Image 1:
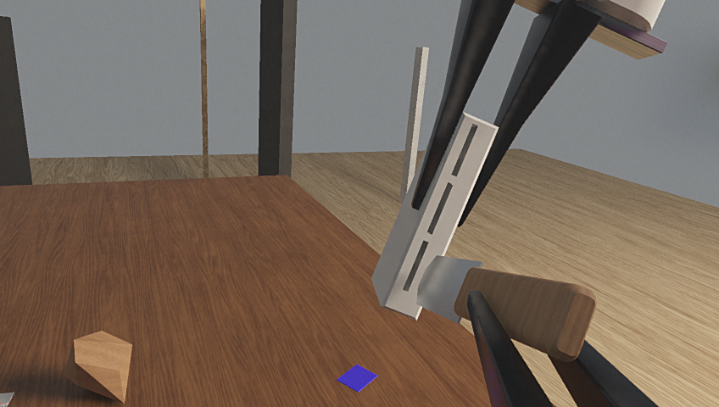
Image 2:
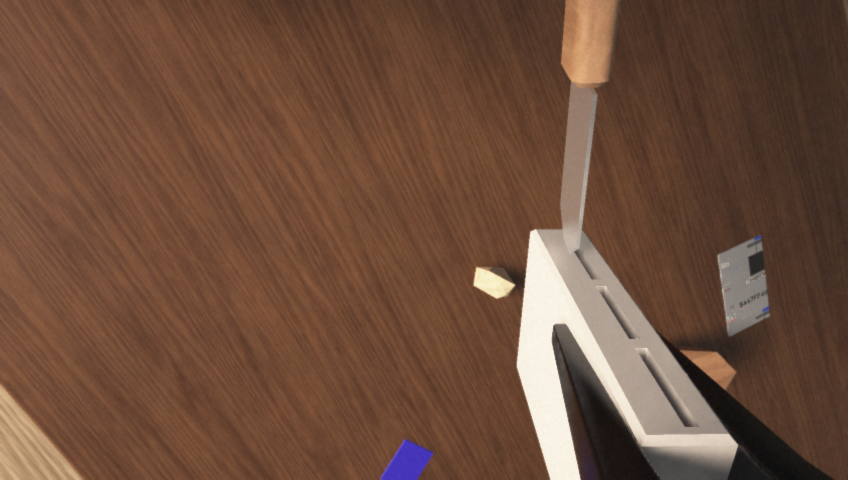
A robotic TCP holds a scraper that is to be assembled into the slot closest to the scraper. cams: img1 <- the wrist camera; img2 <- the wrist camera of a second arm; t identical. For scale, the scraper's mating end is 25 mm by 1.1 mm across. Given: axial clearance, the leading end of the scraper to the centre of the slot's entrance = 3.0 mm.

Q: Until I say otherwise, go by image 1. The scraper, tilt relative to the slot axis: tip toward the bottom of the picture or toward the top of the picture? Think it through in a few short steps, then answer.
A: Tip at (422,278)
50 mm back along its center line: (464,291)
If it were straight, that would be at (446,309)
The difference has a component of 17.1 px toward the top of the picture
At about 2.53 px/mm, that's 17.1 / 2.53 = 6.8 mm
Its tail end leans asin(6.8 / 50) = 8° that way, so its tip points toward the bottom of the picture
Answer: Down

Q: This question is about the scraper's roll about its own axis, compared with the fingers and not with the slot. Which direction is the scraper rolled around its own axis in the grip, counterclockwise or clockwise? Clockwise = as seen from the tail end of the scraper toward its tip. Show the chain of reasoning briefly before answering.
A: Across its tip, its midline runs from (418,287) to (425,269)
Square in the fingers, that would run from (422,287) to (422,268)
So it's rolled about 24° clockwise
Answer: Clockwise

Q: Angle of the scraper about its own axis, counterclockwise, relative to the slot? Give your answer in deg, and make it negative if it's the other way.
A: -3

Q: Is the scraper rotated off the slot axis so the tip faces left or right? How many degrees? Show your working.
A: Tip at (422,278)
50 mm back along its center line: (464,291)
If it were straight, that would be at (446,309)
The difference has a component of 18.6 px right
At about 2.55 px/mm, that's 18.6 / 2.55 = 7.3 mm
Its tail end leans asin(7.3 / 50) = 8° that way, so its tip points left
Answer: 8 degrees left

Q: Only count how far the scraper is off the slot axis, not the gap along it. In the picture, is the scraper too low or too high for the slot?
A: It's too low in the picture.

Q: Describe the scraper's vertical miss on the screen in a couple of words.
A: Too far down
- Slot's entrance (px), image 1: (415,266)
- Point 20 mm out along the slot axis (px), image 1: (423,275)
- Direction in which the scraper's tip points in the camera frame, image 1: [-0.20, 0.05, 0.98]
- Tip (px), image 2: (567,245)
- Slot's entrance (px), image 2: (583,259)
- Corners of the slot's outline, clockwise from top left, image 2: (567,241), (576,241), (601,279), (591,279)
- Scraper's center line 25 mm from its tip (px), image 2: (574,177)
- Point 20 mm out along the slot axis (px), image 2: (592,200)
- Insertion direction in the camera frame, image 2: [-0.02, 0.91, 0.41]
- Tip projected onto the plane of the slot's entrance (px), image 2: (566,253)
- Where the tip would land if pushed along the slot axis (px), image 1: (420,276)

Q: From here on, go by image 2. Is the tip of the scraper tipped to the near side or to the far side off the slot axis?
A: Far side
